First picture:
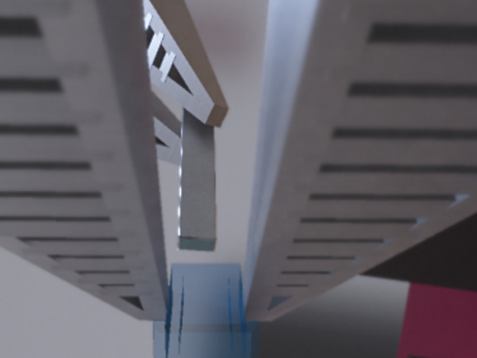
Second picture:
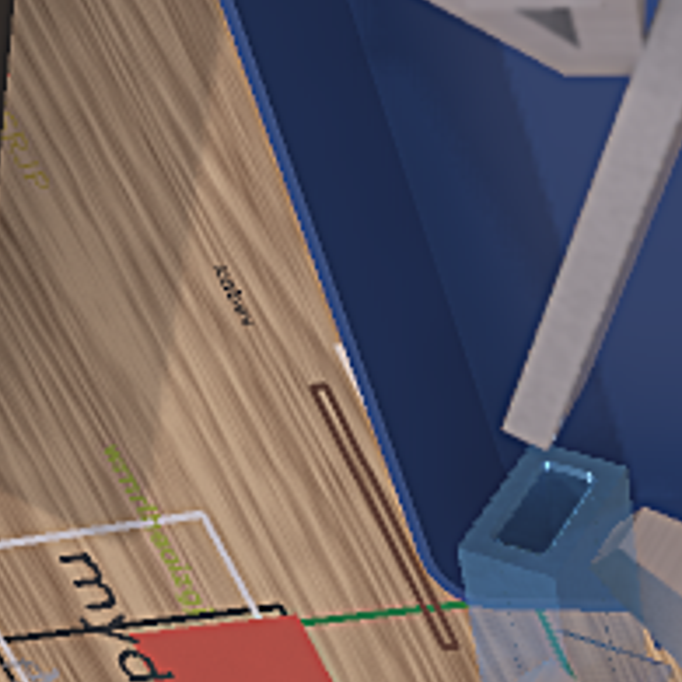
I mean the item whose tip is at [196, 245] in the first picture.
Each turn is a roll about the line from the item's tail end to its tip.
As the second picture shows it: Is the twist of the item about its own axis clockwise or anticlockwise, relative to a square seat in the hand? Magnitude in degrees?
clockwise, 20°
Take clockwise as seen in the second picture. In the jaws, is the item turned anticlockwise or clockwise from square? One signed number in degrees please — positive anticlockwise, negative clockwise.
-20
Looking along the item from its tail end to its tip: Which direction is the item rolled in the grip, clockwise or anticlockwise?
clockwise
